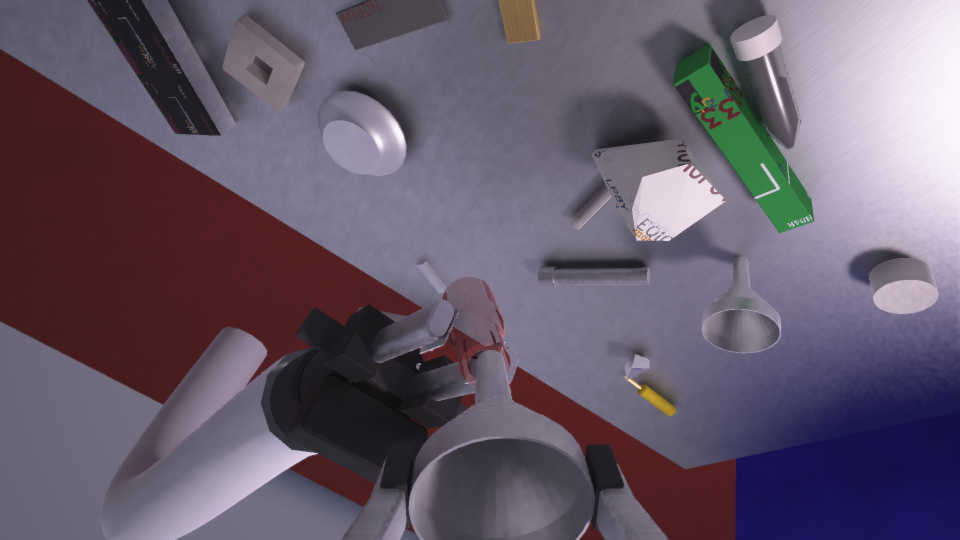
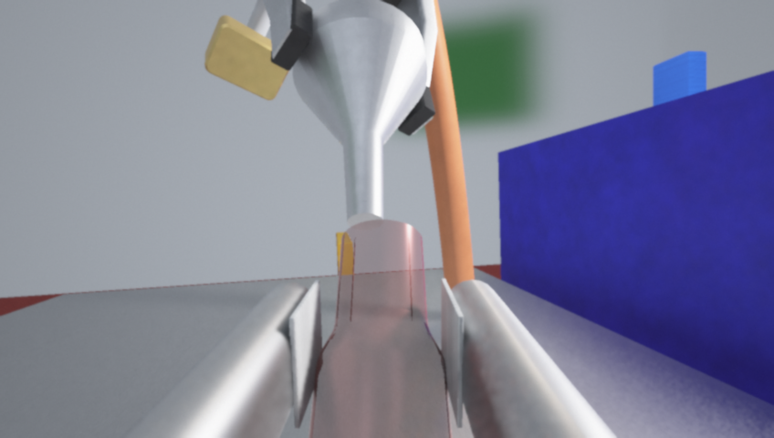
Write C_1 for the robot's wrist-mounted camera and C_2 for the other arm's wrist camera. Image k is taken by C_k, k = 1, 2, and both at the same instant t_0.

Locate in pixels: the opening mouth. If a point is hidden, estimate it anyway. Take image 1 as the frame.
(485, 365)
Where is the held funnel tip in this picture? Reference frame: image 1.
(490, 361)
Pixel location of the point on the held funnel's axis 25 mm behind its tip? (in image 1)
(493, 404)
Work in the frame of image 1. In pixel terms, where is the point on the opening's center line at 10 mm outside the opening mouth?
(489, 379)
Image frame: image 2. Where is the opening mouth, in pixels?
(382, 242)
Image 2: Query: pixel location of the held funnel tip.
(365, 222)
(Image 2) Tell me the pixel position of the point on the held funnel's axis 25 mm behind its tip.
(363, 152)
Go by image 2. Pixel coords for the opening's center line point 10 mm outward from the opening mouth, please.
(382, 210)
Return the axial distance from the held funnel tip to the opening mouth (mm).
10.5
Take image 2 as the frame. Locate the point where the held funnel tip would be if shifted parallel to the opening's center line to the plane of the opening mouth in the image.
(364, 254)
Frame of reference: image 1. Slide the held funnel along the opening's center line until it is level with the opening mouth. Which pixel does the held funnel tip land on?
(486, 347)
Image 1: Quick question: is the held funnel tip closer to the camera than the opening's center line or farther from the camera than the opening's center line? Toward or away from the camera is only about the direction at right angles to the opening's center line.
Closer
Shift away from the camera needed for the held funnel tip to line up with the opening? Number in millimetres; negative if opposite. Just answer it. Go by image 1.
7.7
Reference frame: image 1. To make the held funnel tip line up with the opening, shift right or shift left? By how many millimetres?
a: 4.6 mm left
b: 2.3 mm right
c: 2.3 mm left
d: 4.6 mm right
c
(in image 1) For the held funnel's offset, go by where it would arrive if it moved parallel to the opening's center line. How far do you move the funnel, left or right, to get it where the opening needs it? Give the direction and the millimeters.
2.3 mm left
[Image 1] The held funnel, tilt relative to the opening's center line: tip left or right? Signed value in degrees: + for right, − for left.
6
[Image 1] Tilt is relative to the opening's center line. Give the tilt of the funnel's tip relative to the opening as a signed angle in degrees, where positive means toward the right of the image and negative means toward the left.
+6°
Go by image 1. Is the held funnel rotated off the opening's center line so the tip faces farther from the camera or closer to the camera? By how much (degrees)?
1° closer
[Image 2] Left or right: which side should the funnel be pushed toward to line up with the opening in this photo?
right
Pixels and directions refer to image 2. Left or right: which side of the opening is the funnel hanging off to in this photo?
left
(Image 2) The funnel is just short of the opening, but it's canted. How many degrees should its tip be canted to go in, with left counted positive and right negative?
+3°
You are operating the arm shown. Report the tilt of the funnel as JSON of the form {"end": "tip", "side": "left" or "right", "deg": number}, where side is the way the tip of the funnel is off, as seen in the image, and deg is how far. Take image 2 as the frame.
{"end": "tip", "side": "right", "deg": 3}
